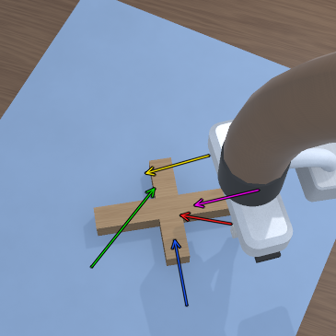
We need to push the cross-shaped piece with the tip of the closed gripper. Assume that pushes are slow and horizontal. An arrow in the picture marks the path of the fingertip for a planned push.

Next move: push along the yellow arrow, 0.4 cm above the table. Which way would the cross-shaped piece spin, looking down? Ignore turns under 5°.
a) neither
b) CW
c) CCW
c

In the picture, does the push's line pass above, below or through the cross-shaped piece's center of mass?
Above it

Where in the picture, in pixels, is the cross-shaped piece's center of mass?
[168, 210]

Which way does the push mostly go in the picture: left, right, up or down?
left
